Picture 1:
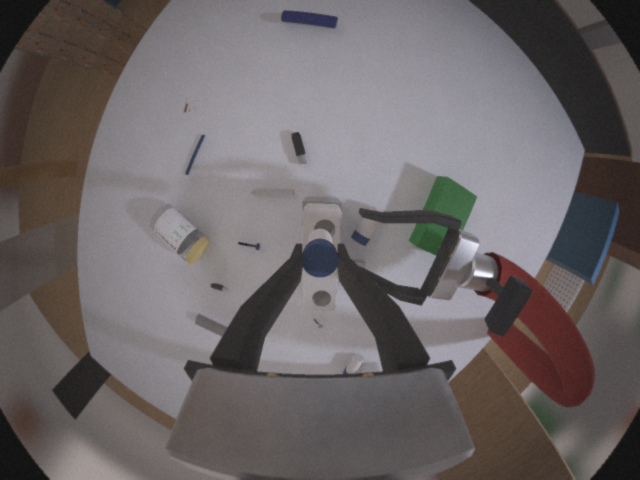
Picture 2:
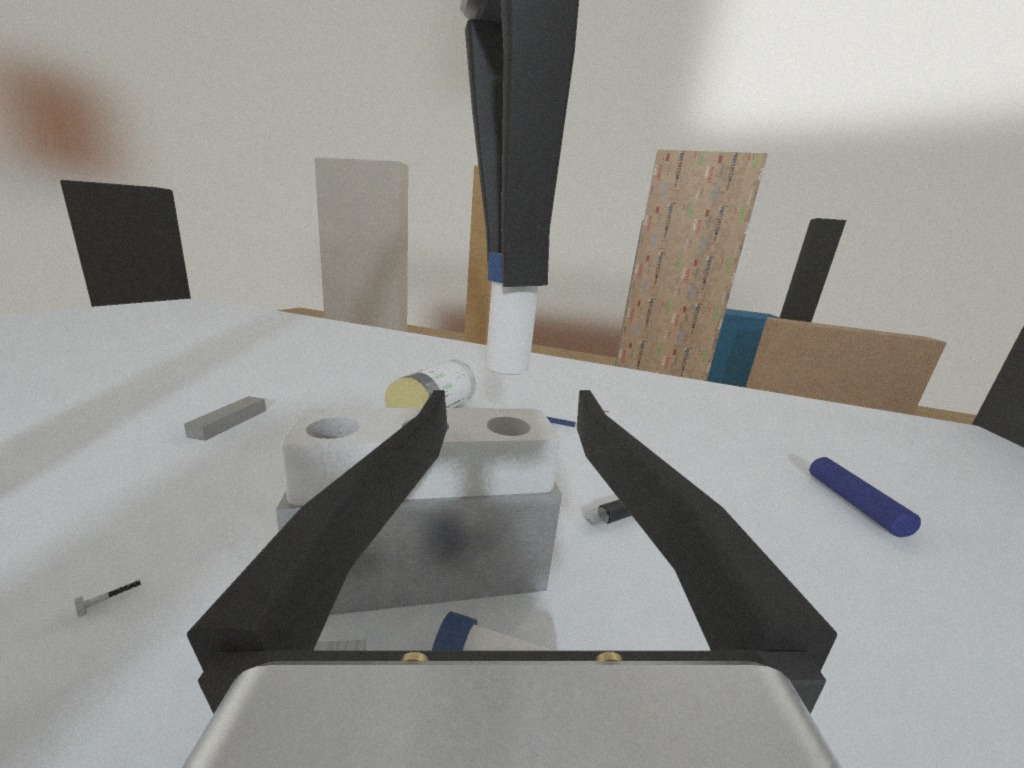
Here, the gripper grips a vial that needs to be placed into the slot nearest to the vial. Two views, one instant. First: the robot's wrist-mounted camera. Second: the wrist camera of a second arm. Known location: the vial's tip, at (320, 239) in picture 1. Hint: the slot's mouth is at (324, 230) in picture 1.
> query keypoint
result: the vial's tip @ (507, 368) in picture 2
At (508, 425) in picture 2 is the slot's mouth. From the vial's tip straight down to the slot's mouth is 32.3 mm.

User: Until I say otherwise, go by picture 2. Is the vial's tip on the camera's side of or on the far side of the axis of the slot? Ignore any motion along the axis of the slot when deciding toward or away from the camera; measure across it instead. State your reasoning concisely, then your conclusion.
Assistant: Picture 2: tip at (507, 368), slot at (508, 425)
Picture 1: tip at (320, 239), slot at (324, 230)
Let g be the gap along the axis, d the offset away from picture 2's camera, and s the offset to the right in picture 2
s ≈ -4.0 mm
In picture 2 it looks 31.2 mm out along the axis: 0.91 g + 0.42 d = 31.2
In picture 1 it looks -5.8 mm across the axis (right is positive): -0.93 d + 0.36 s = -5.8
Solving: g = 32.1 mm, d = 4.7 mm
Answer: far side
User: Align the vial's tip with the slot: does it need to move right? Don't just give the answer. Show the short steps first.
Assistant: Tip at (507, 368), slot at (508, 425)
Gap along the axis ≈ 32.3 mm
Pushed straight in, it lands at (502, 421)
Its miss has a component of 7.0 px left
Scale that way ≈ 1.74 px/mm
Offset = 7.0 / 1.74 = 4.0 mm
Answer: yes
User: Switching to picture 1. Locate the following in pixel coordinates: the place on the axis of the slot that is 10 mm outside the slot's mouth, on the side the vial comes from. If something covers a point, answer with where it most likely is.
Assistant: (324, 232)
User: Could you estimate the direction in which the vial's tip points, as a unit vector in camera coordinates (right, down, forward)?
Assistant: [0.00, -0.28, 0.96]
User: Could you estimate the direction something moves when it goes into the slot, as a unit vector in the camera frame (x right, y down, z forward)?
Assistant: [0.00, -0.28, 0.96]
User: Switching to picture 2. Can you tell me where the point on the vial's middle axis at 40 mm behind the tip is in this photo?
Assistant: (514, 295)
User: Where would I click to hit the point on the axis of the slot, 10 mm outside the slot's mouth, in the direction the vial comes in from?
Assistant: (510, 409)
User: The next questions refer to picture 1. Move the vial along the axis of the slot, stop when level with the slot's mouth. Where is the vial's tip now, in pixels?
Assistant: (320, 232)
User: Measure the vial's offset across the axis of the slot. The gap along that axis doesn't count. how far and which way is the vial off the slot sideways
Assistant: 5.6 mm left
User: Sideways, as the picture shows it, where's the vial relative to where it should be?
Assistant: Too far left
